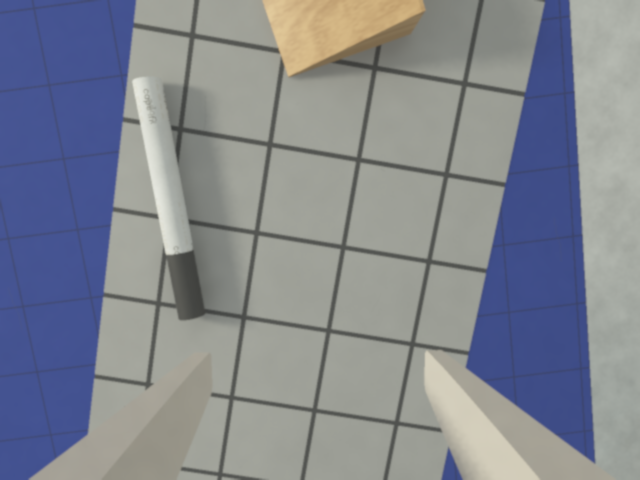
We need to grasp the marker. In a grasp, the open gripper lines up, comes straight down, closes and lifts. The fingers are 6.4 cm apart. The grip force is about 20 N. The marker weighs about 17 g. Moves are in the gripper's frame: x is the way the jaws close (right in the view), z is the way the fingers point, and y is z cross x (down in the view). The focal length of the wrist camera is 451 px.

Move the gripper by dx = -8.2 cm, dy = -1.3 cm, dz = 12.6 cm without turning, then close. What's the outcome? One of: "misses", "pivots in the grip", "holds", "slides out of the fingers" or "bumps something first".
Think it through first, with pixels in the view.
Open fingertips: (118, 259) and (230, 258)
Their height above the table: 1.9 cm
Way in: clear.
Between the pads: nothing. They close 0.3 cm short of it.
Answer: misses

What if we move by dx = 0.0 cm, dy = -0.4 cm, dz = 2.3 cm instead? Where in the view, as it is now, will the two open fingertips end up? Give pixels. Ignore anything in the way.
(226, 333) and (409, 331)

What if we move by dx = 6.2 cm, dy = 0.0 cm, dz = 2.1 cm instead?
(405, 344) and (589, 342)

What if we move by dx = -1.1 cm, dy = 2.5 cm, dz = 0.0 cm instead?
(178, 447) and (386, 445)

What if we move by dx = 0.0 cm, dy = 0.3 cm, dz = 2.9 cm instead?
(230, 346) and (405, 345)
